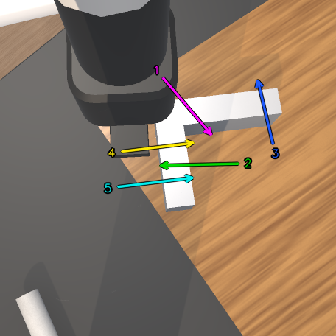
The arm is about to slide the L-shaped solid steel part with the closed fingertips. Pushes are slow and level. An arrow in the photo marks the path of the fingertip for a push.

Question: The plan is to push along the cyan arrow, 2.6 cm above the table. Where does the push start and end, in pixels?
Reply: From (118, 186) to (192, 177)

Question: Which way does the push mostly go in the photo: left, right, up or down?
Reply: right

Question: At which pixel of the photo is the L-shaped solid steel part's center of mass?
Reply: (199, 135)

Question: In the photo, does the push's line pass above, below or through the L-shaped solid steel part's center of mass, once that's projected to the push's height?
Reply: Below it

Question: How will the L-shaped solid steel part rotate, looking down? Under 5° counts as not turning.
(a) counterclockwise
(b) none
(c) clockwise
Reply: a
